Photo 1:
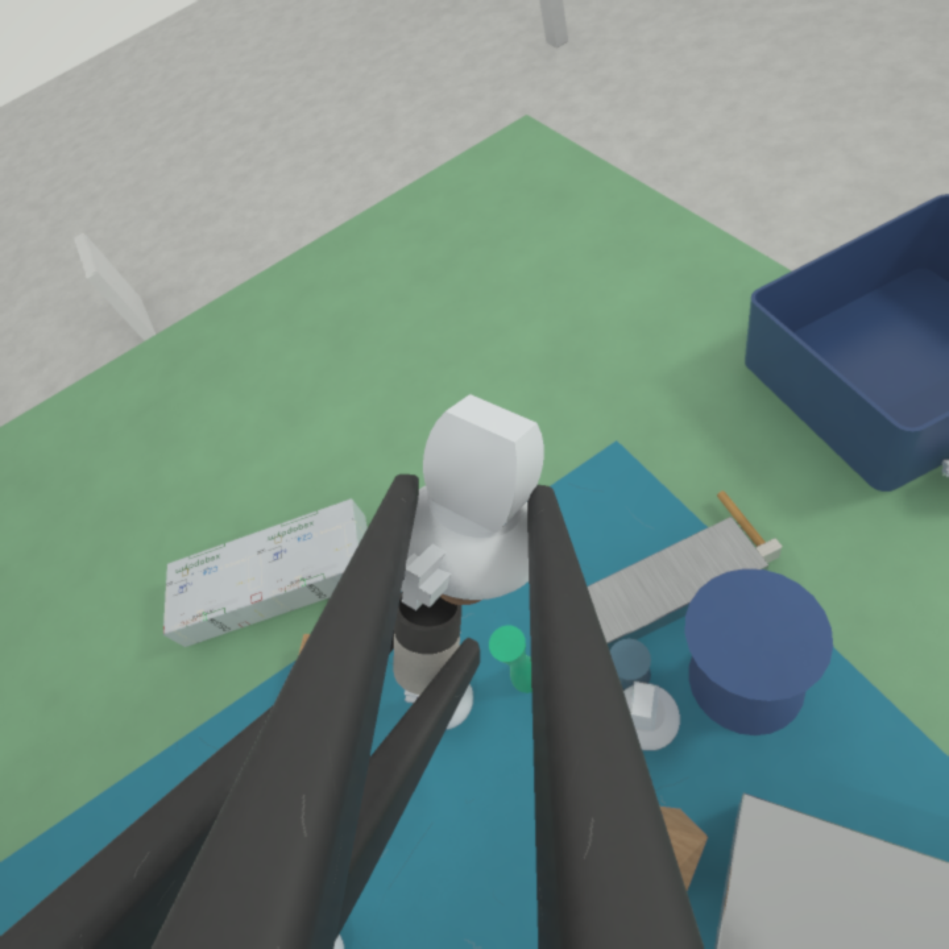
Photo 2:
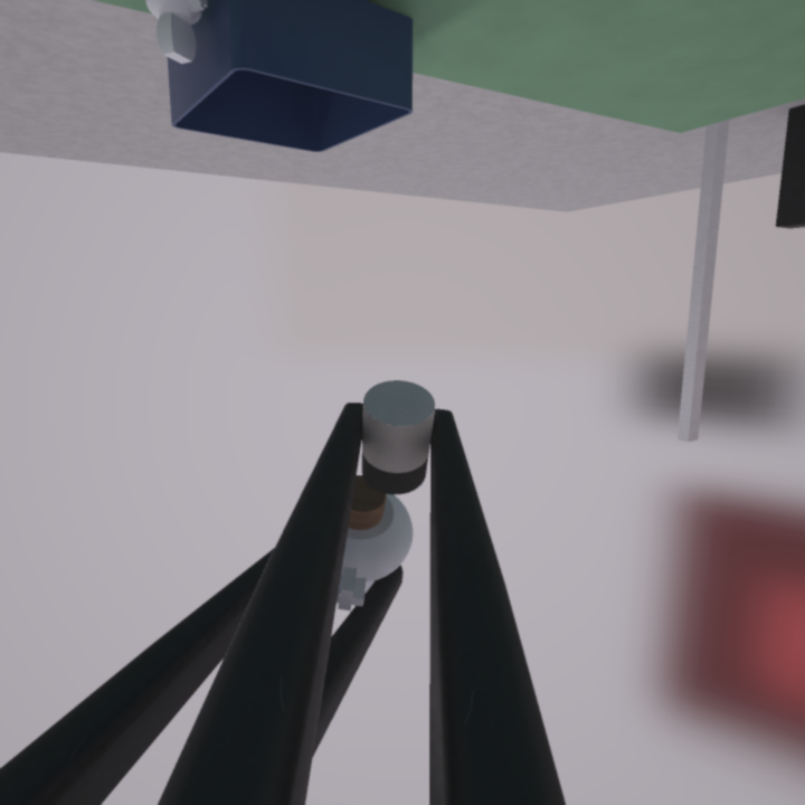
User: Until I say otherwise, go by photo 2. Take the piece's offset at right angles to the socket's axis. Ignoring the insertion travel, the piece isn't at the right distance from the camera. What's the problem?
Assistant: It's too far from the camera.
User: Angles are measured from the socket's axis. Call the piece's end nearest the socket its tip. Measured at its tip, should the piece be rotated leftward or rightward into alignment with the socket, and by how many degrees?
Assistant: Leftward, 5°
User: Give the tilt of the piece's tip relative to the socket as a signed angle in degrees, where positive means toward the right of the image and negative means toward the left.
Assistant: +5°
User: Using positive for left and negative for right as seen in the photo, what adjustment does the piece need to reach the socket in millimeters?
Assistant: -8 mm
